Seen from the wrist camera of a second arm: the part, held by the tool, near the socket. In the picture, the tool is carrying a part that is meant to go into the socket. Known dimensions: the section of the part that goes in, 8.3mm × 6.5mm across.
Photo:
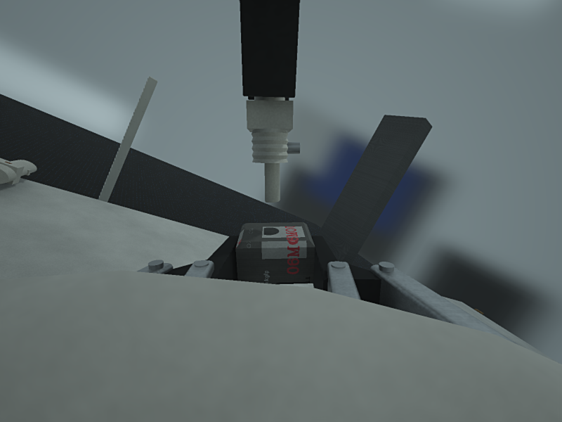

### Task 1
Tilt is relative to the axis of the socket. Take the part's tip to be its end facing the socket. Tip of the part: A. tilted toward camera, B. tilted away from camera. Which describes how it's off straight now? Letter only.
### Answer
A

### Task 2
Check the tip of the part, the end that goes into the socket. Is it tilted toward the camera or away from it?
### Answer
Toward the camera

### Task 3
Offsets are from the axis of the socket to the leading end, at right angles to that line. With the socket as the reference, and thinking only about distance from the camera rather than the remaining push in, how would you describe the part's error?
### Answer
Further from the camera than the target

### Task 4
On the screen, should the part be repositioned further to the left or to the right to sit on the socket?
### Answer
It should be repositioned further to the left.

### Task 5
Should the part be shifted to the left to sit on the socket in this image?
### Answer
Yes
